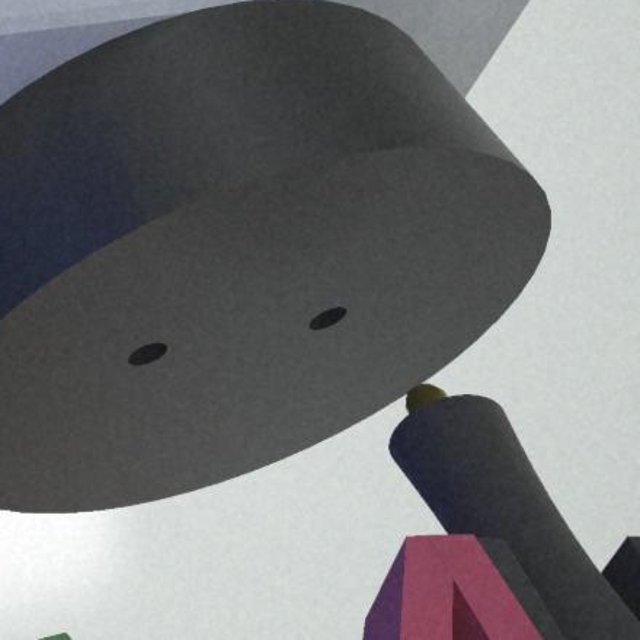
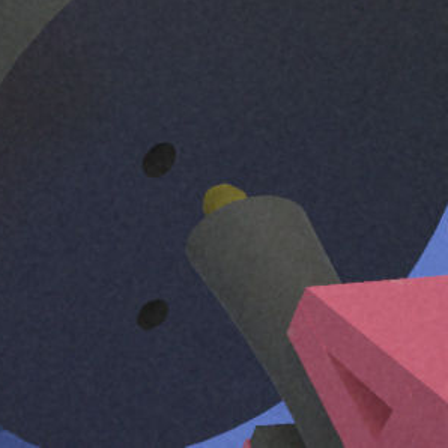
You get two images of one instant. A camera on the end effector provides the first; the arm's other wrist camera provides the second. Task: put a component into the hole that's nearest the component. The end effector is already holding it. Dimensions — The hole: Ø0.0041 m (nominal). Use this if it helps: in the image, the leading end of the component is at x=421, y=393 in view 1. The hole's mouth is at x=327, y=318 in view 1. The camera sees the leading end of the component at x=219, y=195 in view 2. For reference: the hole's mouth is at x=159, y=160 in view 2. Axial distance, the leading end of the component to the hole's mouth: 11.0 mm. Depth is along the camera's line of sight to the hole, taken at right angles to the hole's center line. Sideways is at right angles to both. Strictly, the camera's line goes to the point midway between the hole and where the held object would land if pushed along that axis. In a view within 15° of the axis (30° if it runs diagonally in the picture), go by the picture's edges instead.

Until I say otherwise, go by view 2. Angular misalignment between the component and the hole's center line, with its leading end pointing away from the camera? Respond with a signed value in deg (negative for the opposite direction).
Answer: +3

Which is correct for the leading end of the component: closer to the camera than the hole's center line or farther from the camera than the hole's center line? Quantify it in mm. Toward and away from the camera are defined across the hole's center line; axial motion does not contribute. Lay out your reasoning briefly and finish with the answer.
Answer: View 2: leading end at x=219, y=195, hole at x=159, y=160
View 1: leading end at x=421, y=393, hole at x=327, y=318
Let g be the gap along the axis, d the offset away from view 2's camera, and s the offset downward in view 2
s ≈ -0.4 mm
In view 2 it looks 5.8 mm out along the axis: 0.75 g + 0.66 d = 5.8
In view 1 it looks 3.7 mm across the axis (right is positive): -0.98 d - 0.19 s = 3.7
Solving: g = 11.0 mm, d = -3.7 mm
Answer: 3.7 mm closer

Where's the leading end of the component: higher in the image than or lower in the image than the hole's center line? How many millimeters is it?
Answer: 0.4 mm higher

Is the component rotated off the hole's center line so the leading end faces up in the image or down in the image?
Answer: Up
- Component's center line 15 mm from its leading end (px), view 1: x=504, y=525
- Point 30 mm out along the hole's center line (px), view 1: x=505, y=609
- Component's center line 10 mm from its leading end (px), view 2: x=273, y=281
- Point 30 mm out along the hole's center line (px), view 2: x=430, y=341
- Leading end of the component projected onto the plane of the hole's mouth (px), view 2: x=140, y=142
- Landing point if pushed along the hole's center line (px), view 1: x=361, y=300
